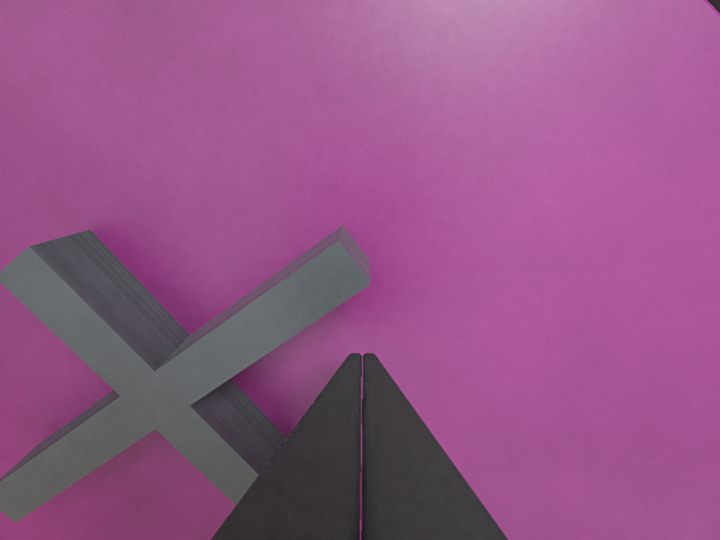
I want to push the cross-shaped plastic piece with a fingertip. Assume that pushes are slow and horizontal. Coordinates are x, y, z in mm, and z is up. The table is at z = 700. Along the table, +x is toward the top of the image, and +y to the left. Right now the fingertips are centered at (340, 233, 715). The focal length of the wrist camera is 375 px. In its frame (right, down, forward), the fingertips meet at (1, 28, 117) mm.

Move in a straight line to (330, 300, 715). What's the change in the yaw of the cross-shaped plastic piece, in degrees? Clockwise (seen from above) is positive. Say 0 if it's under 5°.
0
